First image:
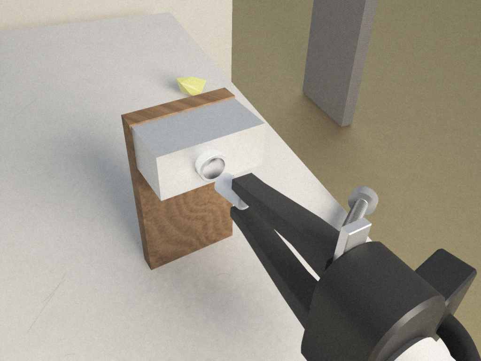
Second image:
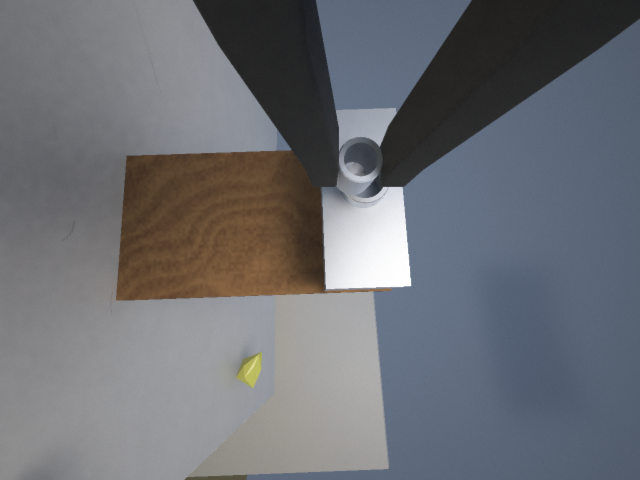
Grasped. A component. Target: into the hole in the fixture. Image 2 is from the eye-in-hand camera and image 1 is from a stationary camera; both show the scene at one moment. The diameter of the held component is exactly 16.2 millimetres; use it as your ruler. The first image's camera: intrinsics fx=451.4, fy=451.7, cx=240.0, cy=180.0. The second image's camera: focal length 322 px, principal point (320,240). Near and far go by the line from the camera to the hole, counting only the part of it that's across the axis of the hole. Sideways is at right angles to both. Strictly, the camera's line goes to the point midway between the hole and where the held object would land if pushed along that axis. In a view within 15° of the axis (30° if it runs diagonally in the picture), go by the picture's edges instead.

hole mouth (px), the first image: (214,168)
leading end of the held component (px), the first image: (223,182)
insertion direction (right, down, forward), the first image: [-0.53, -0.54, 0.65]
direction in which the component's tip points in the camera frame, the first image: [-0.65, -0.48, 0.59]
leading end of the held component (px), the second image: (352,175)
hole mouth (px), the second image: (364,178)
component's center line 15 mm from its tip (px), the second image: (356,167)
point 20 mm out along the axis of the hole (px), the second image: (371,160)
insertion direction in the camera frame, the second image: [0.00, 0.17, 0.98]
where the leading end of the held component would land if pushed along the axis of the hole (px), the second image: (350,183)
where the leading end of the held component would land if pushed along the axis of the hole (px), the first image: (216,175)

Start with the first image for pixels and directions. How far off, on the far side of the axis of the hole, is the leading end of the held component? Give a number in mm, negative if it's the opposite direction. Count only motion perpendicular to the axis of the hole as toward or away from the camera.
6.9

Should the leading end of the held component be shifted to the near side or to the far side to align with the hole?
near side

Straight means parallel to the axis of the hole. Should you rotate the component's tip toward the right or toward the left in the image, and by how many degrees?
Toward the right, 7.7°

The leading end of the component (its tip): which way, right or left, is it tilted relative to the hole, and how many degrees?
Left, 7.7°
